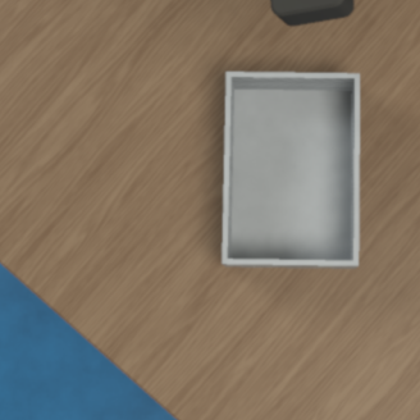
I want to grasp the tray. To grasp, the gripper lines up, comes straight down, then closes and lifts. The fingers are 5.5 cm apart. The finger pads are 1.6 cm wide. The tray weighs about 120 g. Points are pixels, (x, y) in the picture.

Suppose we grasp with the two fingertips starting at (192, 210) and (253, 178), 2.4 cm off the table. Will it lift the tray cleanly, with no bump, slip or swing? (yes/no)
yes
